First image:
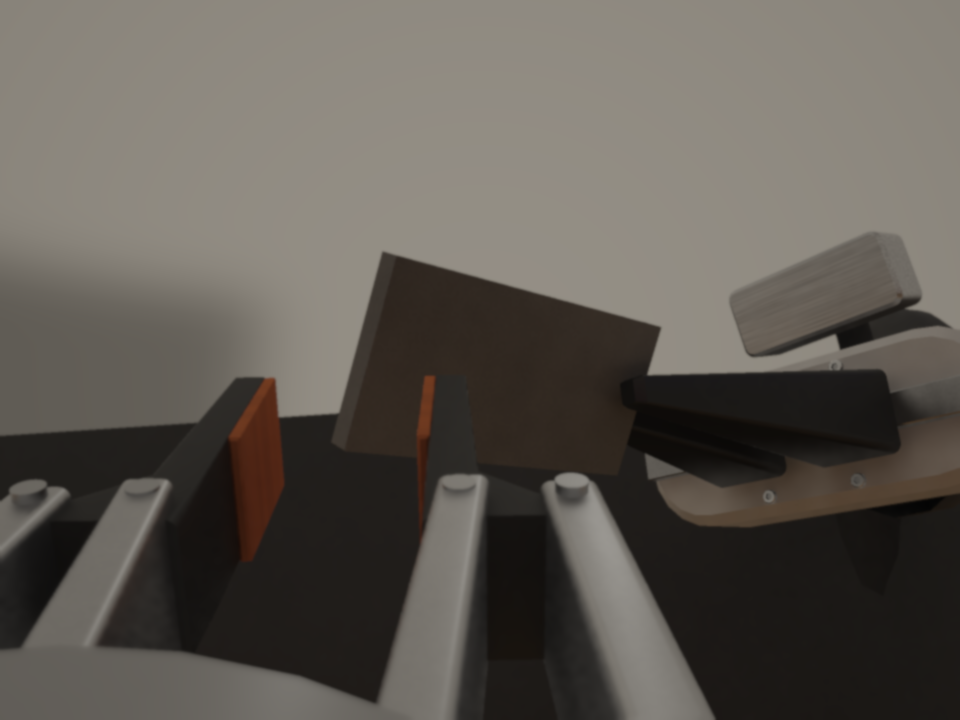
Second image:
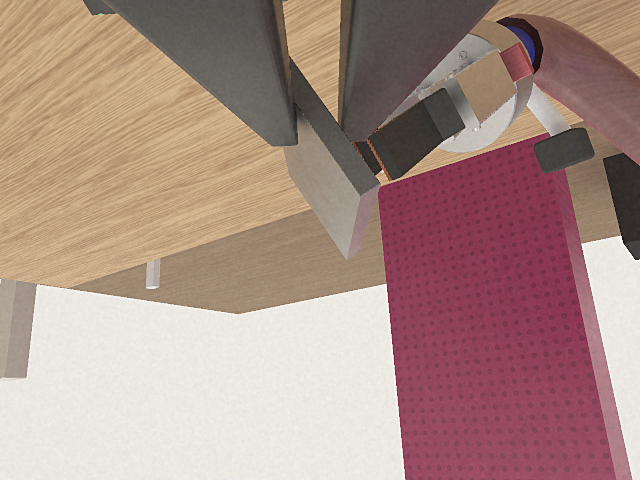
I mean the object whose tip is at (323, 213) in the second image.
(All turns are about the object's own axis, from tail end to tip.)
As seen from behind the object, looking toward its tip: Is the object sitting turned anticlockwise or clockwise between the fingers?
Anticlockwise
